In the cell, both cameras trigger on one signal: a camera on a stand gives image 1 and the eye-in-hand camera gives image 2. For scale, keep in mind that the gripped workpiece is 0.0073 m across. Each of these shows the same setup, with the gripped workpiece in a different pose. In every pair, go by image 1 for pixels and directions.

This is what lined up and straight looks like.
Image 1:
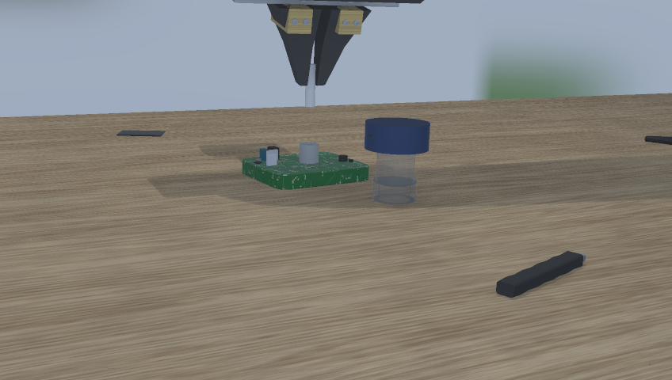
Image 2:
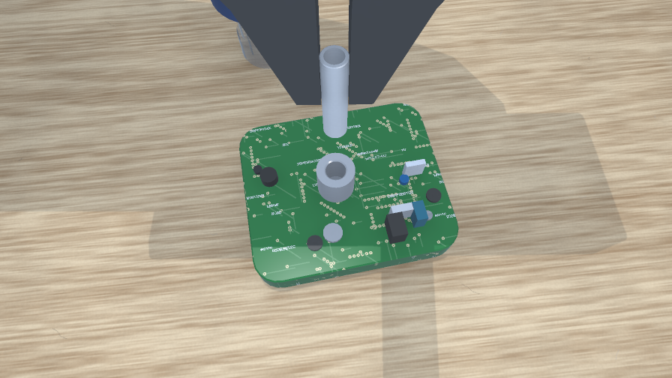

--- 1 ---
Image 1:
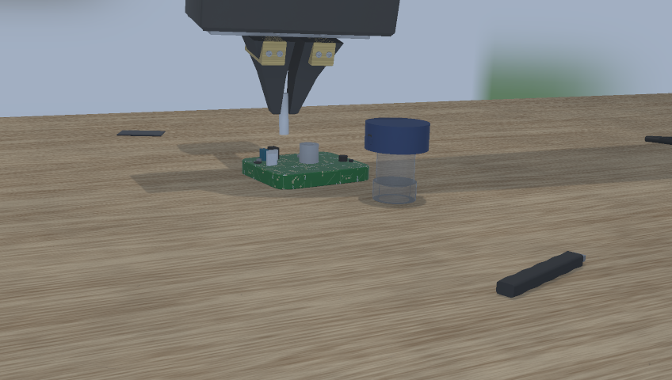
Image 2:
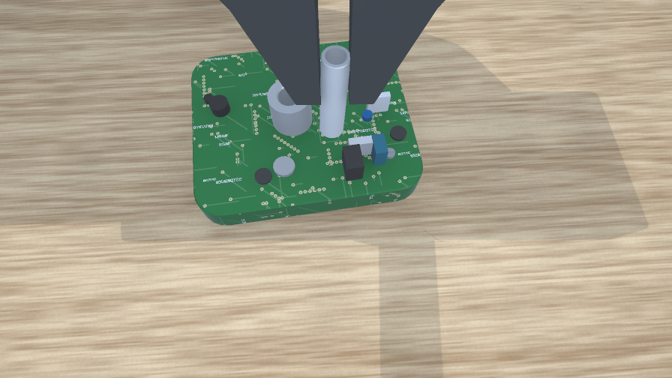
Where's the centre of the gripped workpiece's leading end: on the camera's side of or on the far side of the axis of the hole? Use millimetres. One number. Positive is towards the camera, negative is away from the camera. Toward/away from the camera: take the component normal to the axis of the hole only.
-10.0
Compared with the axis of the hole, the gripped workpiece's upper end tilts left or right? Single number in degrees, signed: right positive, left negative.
-2
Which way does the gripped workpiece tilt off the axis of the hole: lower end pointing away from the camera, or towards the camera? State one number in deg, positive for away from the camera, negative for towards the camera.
1

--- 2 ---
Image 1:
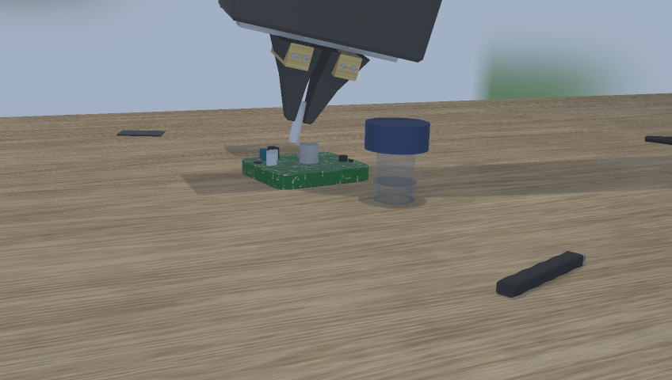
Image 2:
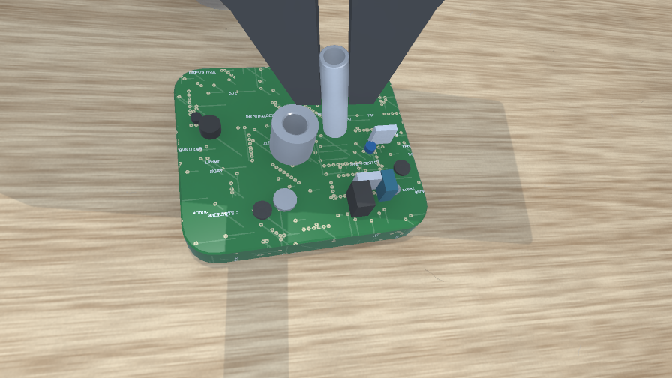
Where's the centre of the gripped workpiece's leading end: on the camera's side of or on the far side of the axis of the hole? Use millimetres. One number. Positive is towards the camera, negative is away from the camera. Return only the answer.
2.8
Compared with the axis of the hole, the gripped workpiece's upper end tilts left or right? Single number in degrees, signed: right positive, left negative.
11
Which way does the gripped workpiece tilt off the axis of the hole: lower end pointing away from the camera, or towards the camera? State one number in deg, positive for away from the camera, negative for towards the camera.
-4

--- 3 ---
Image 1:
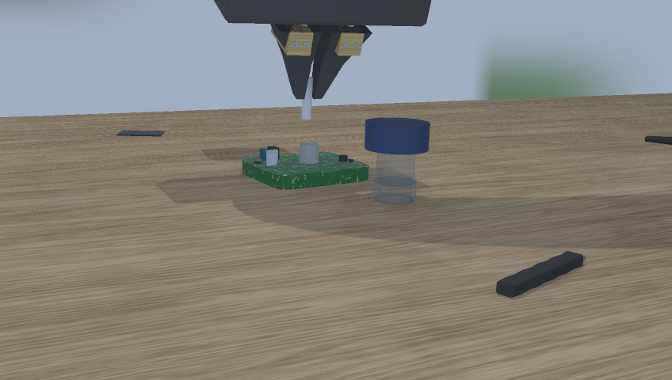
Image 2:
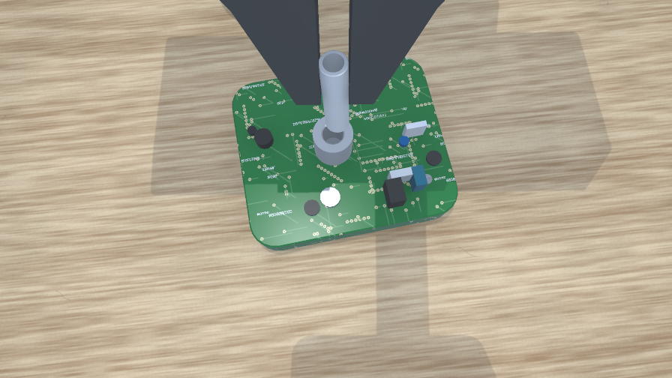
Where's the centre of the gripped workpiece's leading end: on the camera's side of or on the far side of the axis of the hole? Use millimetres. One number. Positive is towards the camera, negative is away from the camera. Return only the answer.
-3.2
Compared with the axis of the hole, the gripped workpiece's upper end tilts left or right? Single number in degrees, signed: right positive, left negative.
2
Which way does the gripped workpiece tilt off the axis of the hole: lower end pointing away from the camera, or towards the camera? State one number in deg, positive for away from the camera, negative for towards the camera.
1
